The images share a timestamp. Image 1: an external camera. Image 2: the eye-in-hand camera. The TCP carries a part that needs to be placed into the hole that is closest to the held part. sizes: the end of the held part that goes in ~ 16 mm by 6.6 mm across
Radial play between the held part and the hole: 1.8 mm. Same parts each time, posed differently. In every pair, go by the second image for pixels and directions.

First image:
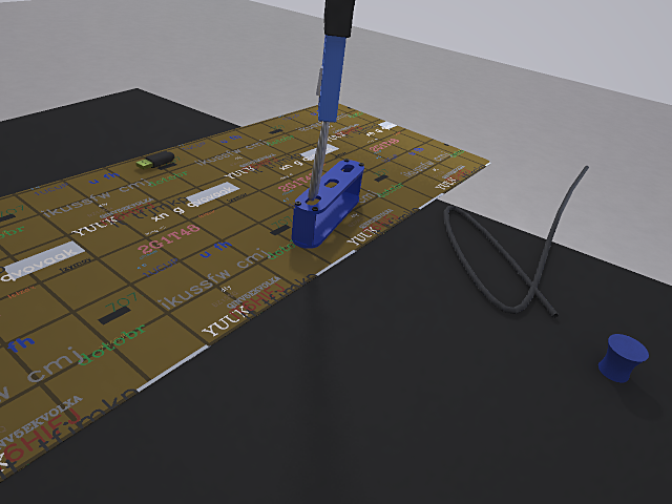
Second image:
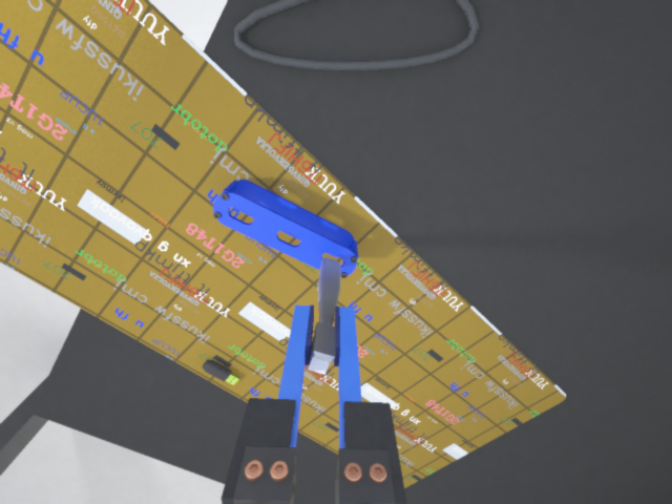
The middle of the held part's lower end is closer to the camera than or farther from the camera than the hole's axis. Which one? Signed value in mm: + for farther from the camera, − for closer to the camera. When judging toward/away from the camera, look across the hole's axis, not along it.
0.8
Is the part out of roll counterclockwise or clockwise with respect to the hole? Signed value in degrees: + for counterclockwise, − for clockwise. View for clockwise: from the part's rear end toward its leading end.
10
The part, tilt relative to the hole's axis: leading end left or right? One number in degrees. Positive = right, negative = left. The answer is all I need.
1
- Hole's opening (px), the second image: (333, 260)
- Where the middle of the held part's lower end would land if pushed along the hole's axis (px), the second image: (331, 260)

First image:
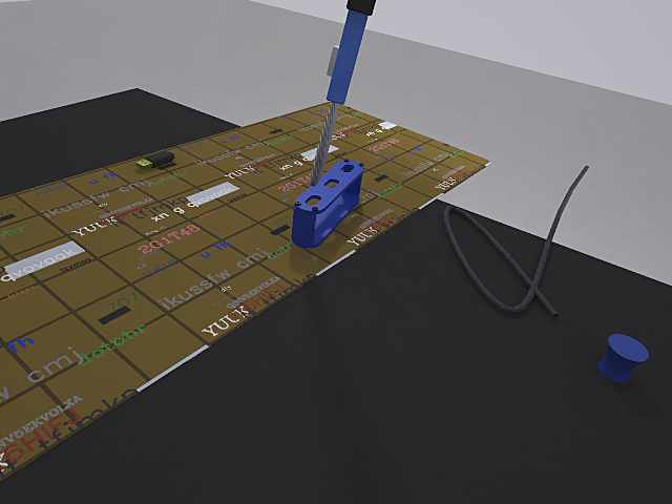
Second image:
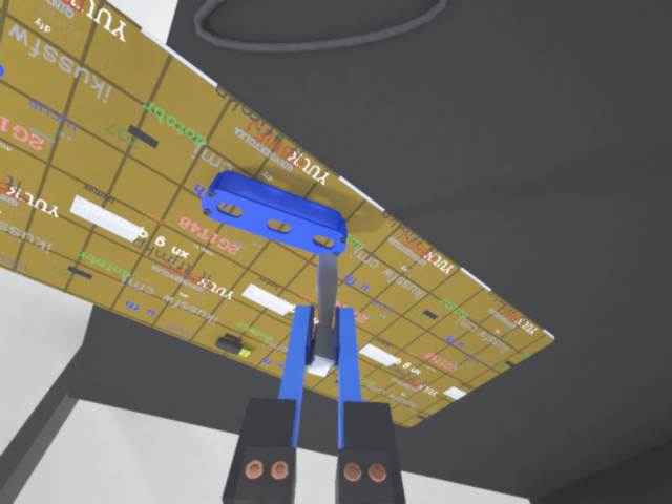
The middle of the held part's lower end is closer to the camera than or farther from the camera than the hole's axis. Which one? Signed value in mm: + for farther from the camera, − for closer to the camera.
1.0
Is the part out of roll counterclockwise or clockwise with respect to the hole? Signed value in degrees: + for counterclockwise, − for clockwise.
3
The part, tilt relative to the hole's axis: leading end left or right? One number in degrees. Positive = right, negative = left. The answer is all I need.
3
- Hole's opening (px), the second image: (323, 242)
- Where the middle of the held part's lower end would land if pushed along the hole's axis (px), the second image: (328, 243)

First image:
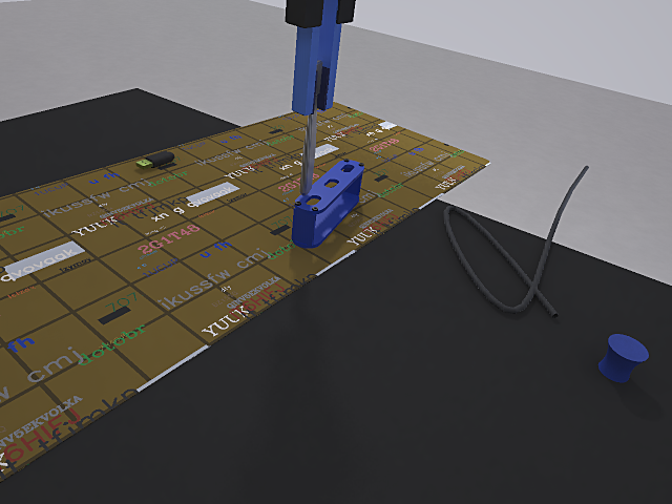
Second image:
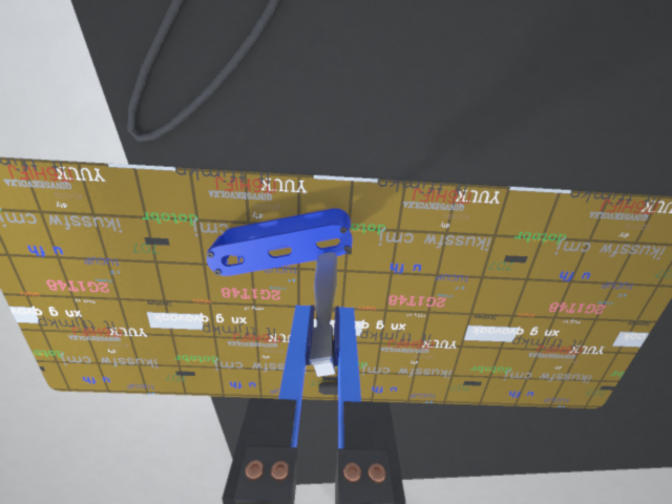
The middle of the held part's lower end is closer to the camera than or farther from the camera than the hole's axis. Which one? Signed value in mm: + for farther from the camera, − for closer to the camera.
9.8
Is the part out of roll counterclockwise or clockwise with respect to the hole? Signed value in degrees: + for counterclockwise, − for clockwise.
0
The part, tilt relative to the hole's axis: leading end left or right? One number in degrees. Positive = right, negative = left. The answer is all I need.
0
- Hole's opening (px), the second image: (327, 242)
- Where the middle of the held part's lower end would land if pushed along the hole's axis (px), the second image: (327, 253)
